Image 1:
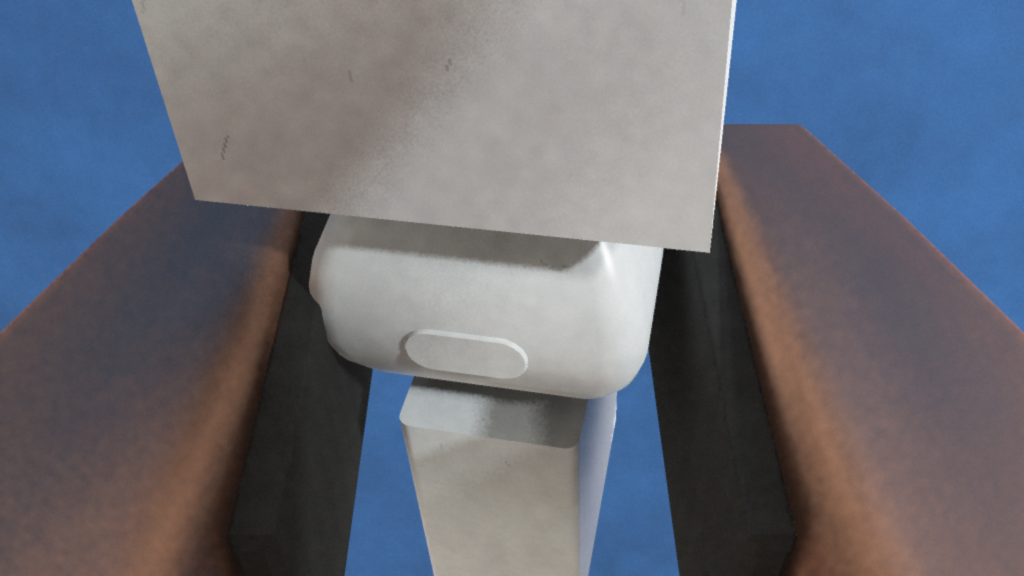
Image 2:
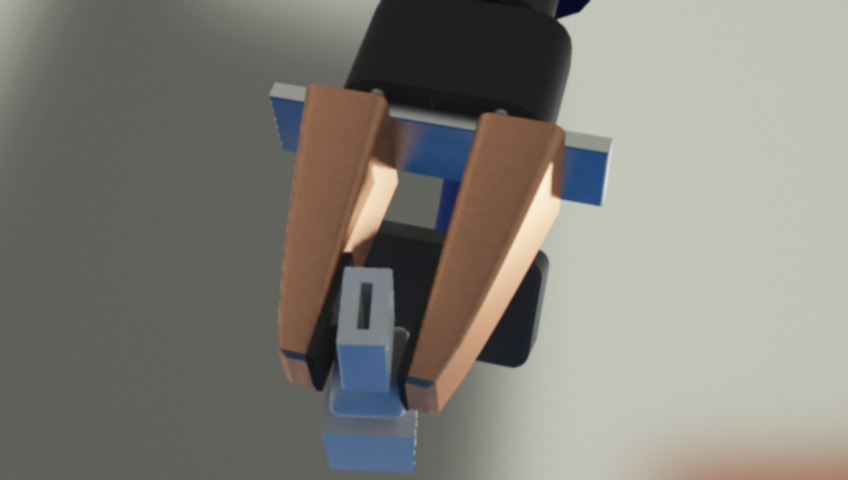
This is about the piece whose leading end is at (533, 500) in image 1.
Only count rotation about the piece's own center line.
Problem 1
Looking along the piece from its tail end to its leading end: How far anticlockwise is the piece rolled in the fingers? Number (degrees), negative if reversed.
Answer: -12

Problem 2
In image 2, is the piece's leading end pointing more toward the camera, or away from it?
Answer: Toward

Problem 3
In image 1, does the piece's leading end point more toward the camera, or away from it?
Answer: Away
